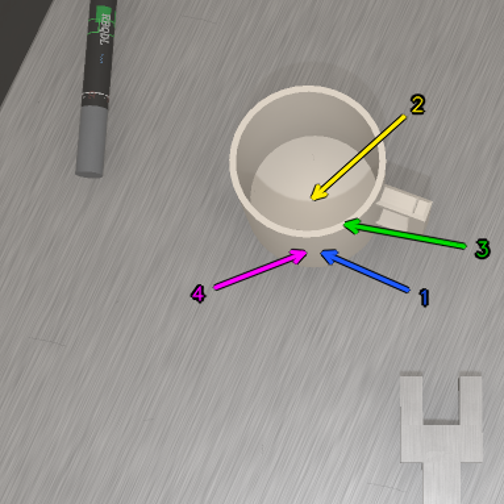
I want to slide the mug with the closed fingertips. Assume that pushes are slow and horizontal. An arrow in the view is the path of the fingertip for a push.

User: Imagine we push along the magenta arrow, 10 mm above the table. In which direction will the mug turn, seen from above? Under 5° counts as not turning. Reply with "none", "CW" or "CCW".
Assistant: CCW
